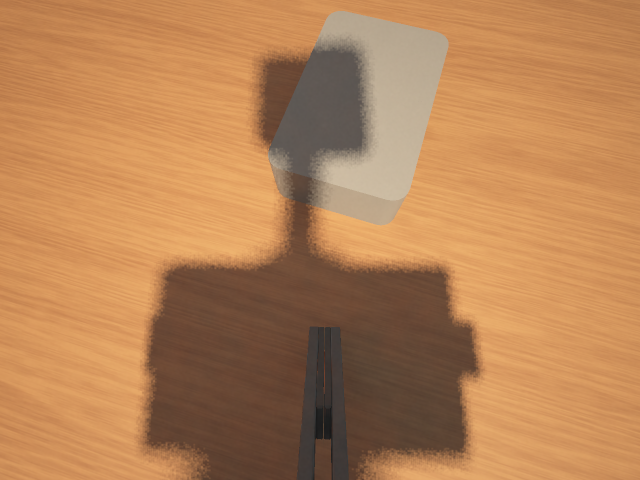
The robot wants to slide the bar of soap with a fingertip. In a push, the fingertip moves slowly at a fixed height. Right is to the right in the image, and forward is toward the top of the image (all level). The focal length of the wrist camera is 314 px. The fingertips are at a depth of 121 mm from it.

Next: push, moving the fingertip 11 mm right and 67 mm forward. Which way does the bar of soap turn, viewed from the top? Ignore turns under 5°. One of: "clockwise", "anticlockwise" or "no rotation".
no rotation

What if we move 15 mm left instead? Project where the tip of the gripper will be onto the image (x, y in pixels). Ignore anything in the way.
(284, 340)
